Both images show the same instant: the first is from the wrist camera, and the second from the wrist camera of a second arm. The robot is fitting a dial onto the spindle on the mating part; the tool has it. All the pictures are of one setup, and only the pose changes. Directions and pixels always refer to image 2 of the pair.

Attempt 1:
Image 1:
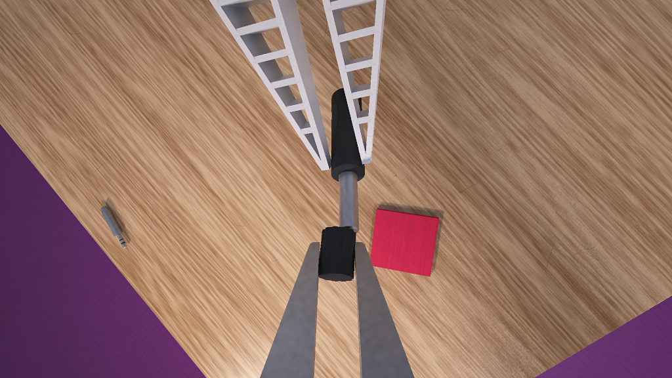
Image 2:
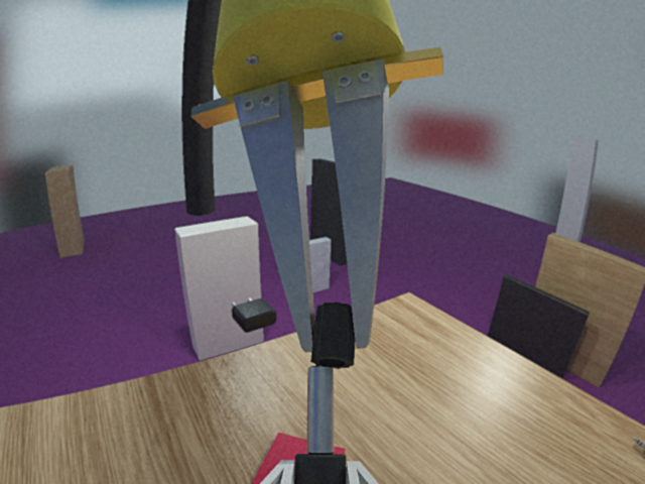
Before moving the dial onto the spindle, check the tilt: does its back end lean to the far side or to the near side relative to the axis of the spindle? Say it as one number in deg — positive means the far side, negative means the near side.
3
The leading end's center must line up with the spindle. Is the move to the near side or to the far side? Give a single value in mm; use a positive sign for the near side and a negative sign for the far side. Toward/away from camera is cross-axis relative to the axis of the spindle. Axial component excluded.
-2.6
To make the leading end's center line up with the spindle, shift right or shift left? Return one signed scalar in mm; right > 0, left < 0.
-3.7

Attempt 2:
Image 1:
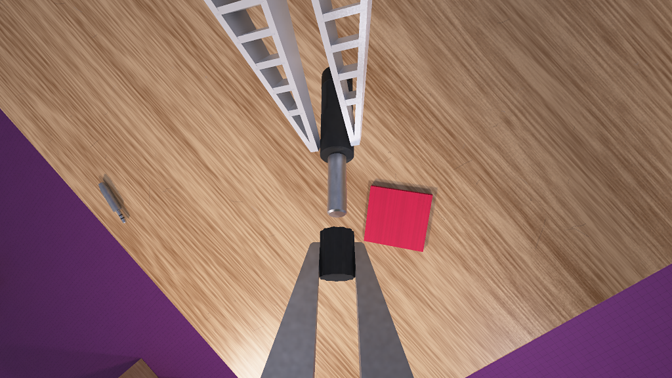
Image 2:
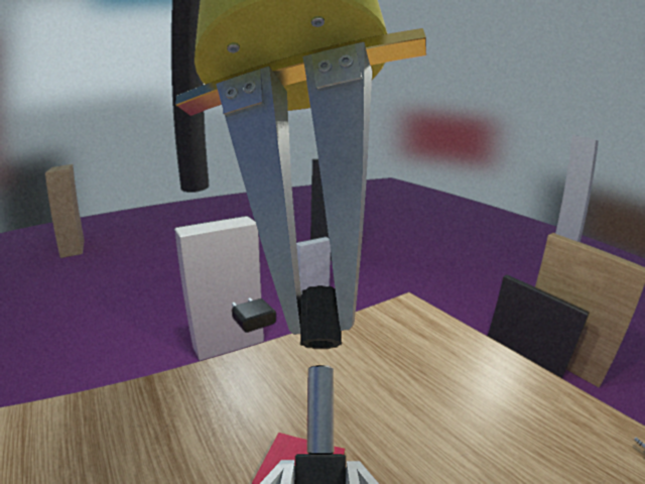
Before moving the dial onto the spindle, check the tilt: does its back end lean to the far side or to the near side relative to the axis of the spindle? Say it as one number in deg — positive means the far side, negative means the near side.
0
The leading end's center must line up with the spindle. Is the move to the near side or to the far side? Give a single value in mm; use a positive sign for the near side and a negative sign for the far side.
0.0
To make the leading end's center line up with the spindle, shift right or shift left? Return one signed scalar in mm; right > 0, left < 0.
0.0
